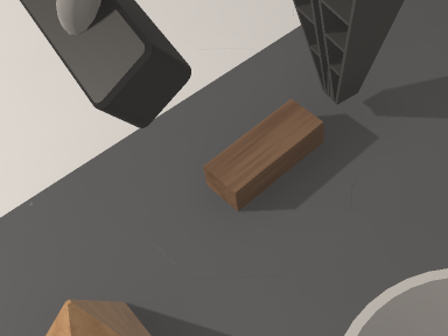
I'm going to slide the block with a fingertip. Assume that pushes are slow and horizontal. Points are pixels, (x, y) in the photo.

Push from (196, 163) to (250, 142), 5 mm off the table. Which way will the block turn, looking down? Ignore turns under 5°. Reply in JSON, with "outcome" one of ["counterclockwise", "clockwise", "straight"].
{"outcome": "straight"}
